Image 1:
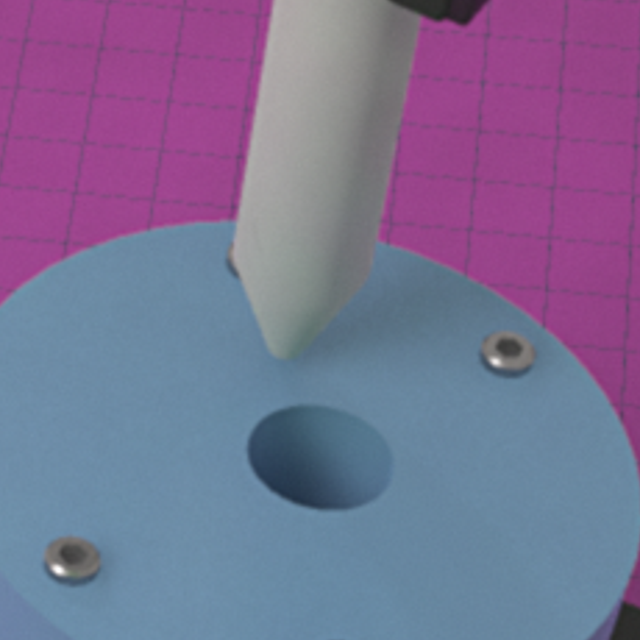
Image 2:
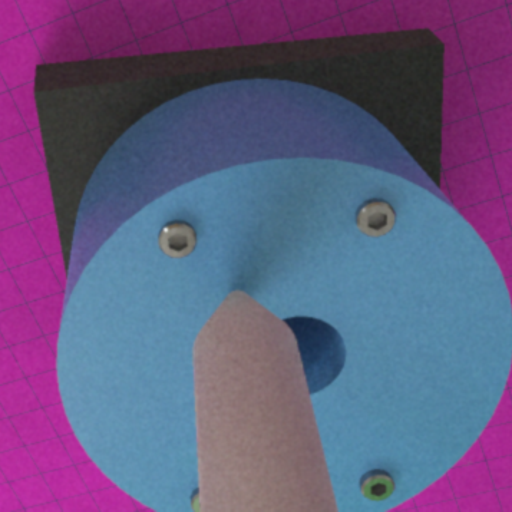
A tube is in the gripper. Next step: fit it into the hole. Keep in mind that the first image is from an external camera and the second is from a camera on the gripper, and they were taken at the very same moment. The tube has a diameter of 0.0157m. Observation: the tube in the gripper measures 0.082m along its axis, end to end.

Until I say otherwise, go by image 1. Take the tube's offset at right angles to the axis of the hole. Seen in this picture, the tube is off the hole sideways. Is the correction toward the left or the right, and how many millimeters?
Toward the right, 6.9 mm
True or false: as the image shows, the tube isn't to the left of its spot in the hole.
False
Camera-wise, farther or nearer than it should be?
Farther
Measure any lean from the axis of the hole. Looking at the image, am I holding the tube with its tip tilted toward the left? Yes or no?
No
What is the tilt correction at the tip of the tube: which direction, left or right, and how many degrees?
Left, 2°
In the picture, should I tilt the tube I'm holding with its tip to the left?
Yes
